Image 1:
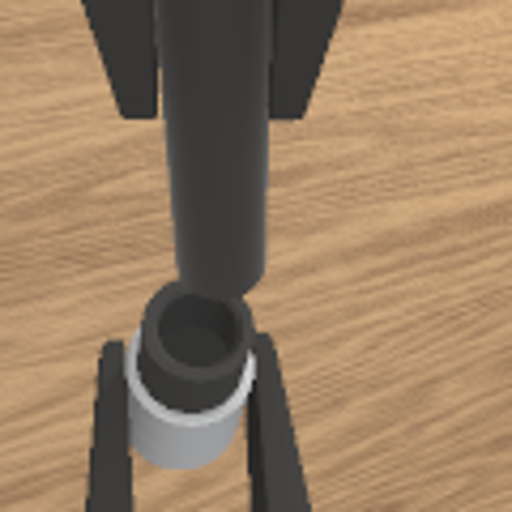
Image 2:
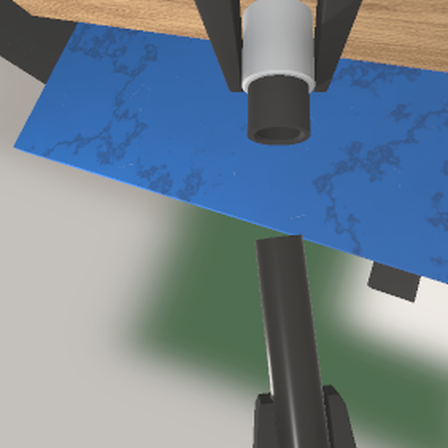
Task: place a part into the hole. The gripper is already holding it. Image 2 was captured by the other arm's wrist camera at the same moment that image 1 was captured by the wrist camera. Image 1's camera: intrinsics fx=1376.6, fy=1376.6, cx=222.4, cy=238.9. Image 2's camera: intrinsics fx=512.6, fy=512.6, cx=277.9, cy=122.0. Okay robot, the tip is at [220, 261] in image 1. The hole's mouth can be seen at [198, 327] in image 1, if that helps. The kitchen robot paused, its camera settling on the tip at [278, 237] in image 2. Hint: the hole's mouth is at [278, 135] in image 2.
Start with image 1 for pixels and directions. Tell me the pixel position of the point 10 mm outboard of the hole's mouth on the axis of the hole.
[205, 296]

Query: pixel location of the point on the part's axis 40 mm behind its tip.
[213, 34]

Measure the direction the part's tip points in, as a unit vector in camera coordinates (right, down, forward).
[0.02, 0.53, 0.85]

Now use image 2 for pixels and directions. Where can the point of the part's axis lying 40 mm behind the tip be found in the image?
[302, 442]

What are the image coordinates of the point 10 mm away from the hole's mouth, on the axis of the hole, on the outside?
[279, 176]

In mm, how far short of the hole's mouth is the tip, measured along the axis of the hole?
24.4 mm

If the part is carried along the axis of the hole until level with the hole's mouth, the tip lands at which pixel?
[277, 132]

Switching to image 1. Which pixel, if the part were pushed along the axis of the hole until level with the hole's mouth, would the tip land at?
[201, 342]

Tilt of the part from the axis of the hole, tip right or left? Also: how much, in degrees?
Right, 8 deg

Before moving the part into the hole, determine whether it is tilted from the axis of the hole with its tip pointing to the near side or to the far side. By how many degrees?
Near side, 4 deg

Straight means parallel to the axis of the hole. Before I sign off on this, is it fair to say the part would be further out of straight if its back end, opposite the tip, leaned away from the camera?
Yes

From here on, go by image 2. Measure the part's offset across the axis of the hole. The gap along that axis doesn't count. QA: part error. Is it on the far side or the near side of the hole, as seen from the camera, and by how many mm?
Near side, 2.1 mm

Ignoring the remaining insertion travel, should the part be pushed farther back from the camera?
Yes.
